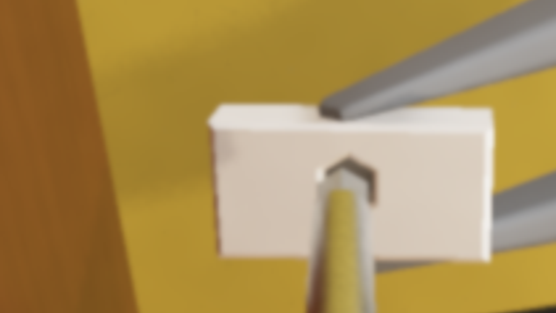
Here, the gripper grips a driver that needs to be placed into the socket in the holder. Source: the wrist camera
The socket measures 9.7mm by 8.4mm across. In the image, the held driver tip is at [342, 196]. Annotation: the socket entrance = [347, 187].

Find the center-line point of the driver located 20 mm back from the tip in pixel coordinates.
[341, 243]

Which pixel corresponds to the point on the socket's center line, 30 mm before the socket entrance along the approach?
[334, 235]

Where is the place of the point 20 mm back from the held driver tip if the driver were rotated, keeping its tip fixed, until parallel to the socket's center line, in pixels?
[332, 229]

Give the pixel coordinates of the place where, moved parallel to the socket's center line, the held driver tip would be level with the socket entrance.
[347, 178]

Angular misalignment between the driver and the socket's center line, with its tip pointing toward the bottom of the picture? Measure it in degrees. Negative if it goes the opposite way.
-6

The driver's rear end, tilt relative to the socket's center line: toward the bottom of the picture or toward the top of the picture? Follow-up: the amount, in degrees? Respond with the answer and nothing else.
6 degrees down

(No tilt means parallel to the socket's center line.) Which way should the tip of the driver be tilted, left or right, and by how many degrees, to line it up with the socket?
Right, 3 degrees

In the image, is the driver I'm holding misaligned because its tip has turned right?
No

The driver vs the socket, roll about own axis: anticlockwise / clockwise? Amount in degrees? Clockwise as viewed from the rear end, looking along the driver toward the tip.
0 degrees

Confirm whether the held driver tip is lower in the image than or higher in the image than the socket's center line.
higher

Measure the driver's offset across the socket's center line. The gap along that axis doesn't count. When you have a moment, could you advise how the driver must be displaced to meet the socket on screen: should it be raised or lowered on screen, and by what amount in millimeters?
Lowered, 1.5 mm
